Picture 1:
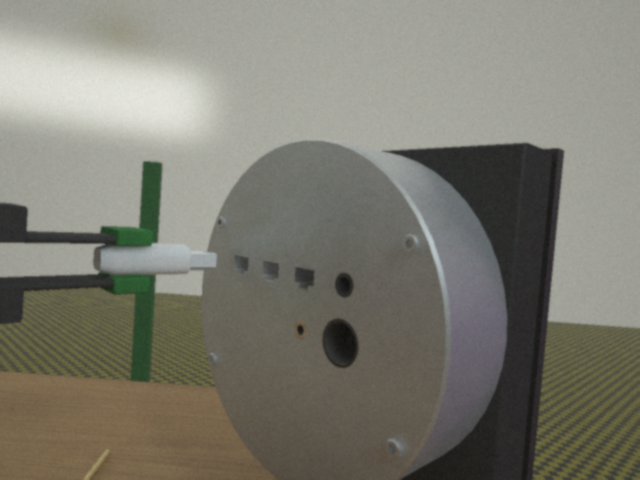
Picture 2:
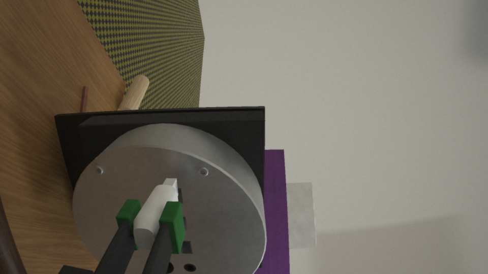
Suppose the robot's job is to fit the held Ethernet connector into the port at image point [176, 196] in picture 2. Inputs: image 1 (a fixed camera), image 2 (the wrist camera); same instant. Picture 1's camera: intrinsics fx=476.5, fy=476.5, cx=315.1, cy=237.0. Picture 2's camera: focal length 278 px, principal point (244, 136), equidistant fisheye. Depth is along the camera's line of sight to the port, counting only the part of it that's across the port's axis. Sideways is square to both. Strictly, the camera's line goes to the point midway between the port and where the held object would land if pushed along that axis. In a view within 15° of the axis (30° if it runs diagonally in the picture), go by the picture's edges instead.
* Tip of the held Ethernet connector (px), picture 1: (211, 258)
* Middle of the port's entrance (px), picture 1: (241, 263)
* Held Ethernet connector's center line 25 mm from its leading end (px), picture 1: (164, 259)
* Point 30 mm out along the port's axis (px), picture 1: (188, 264)
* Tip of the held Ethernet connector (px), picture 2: (172, 186)
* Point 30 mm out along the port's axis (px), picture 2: (166, 223)
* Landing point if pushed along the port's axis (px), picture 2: (175, 179)
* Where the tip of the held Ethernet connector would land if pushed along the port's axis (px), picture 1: (226, 258)
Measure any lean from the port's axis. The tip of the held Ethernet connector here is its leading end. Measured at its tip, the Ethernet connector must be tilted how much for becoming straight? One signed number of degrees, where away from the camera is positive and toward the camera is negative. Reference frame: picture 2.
-4°
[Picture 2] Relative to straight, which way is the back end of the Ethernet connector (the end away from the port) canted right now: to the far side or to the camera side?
Camera side
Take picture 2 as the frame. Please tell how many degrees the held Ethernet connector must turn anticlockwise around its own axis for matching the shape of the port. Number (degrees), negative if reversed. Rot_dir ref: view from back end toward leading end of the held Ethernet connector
1
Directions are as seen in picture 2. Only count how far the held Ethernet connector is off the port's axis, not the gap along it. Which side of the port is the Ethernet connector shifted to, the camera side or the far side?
The camera side, 12.2 mm.
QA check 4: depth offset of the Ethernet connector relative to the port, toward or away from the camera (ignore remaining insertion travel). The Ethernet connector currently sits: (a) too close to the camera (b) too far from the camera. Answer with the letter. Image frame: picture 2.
a
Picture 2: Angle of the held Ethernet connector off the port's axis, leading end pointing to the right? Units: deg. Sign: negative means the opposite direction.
2
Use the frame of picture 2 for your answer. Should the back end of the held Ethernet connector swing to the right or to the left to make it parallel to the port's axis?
Right
